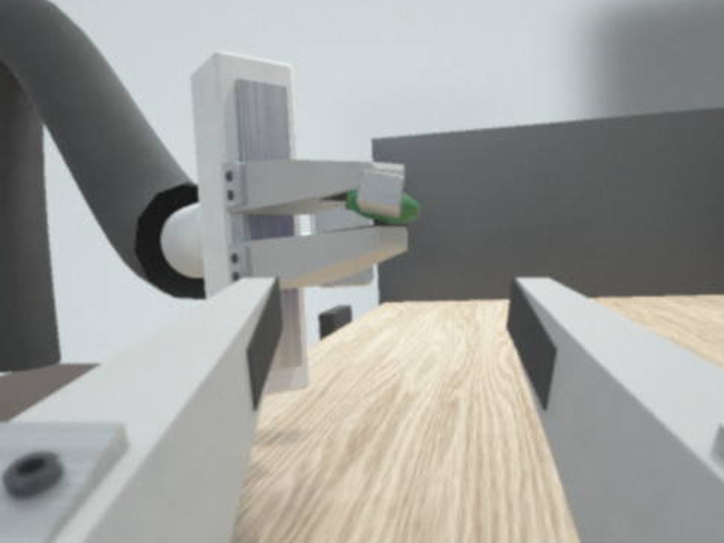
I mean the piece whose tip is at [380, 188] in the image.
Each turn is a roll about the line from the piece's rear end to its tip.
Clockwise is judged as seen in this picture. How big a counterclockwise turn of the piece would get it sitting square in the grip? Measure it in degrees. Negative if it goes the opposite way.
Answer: 13
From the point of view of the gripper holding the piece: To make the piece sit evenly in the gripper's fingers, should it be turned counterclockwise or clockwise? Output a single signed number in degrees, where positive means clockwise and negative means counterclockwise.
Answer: 13
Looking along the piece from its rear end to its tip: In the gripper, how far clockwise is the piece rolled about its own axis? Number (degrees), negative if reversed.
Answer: -13
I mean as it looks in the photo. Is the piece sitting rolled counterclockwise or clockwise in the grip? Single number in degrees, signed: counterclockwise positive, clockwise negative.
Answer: -13
